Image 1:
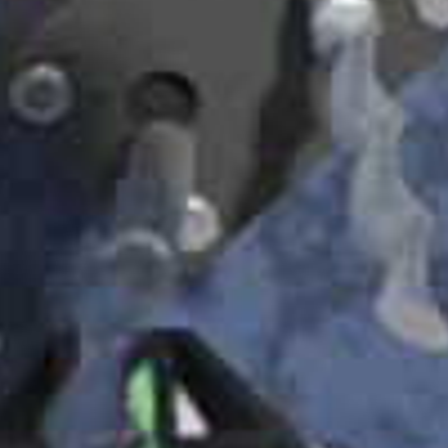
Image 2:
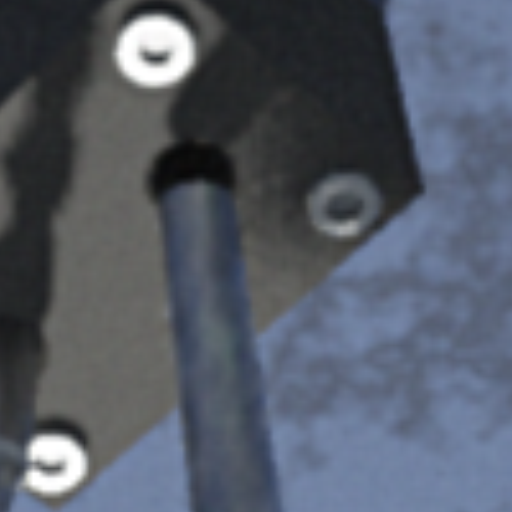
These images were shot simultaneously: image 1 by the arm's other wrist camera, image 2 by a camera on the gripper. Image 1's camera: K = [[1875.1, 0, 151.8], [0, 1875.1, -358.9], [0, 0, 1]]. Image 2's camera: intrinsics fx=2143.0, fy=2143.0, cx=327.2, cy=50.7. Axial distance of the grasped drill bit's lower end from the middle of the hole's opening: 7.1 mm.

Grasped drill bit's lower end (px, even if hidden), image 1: (163,151)
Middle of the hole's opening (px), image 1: (163,105)
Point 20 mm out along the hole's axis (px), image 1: (165,201)
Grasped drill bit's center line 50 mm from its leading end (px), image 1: (127,310)
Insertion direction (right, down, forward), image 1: [-0.01, -0.26, 0.97]
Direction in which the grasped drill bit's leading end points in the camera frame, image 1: [0.07, 0.00, 1.00]
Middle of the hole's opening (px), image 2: (192,180)
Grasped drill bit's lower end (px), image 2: (195,204)
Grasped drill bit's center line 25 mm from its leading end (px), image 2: (226,432)
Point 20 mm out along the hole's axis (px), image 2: (198,304)
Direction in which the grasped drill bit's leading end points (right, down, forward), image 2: [-0.14, -0.68, 0.72]
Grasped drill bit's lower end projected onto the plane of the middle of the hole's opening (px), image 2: (193,163)
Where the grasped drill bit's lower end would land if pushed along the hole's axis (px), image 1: (162,119)

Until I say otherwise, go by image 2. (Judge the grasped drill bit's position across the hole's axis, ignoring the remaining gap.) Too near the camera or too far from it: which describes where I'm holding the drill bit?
Too near the camera.

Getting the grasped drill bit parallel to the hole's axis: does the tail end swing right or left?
Left

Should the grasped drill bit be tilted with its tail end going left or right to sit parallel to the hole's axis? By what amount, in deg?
Left, 4°

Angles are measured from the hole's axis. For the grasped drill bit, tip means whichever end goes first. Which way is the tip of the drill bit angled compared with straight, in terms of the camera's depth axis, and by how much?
Toward the camera, 15°

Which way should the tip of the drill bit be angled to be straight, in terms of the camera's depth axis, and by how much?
Away from the camera, 15°

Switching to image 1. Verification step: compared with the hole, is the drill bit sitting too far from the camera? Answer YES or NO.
YES

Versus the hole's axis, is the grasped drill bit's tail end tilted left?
Yes

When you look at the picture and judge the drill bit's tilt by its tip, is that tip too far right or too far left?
The tip is too far right.

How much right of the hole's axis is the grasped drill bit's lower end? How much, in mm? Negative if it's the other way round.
-0.1
